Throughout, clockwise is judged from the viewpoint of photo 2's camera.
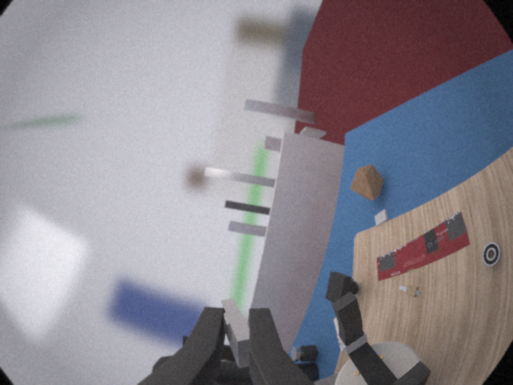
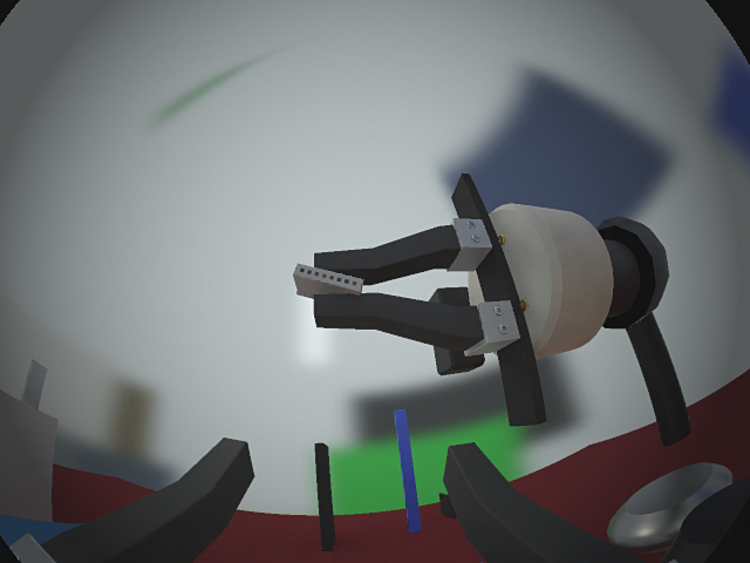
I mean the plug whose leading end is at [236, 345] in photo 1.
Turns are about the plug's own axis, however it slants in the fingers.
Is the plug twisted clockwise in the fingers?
Yes
